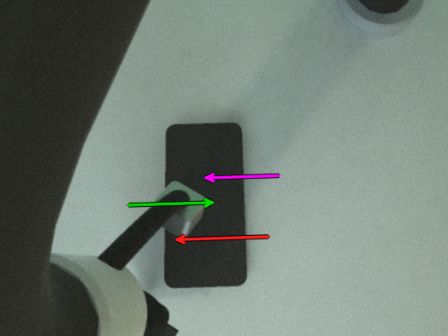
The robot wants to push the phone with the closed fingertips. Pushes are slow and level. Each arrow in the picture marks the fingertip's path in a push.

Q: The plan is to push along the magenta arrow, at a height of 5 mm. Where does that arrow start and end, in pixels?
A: From [278, 175] to [206, 177]

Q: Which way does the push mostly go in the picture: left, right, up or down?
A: left

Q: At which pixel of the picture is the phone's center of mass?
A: [205, 202]

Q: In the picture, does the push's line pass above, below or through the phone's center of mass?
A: Above it

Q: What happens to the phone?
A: It slides, and turns counterclockwise by about 25° (seen from above).
